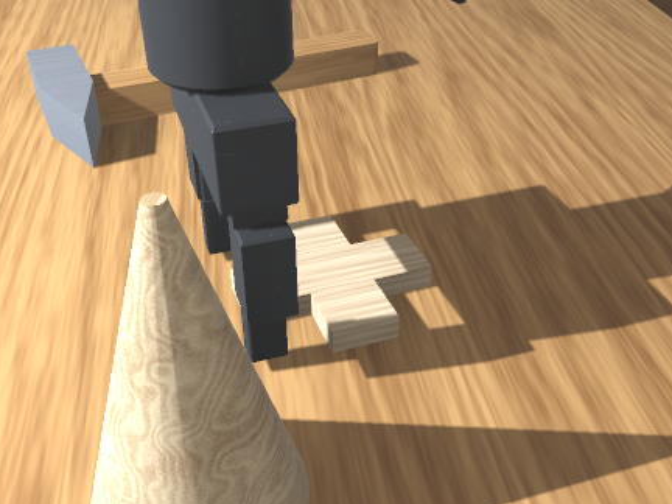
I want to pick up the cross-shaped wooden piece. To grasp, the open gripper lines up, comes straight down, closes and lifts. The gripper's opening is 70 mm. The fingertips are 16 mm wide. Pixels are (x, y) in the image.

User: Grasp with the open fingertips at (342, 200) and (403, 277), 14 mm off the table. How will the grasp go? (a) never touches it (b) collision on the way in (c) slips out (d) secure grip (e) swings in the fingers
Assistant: a
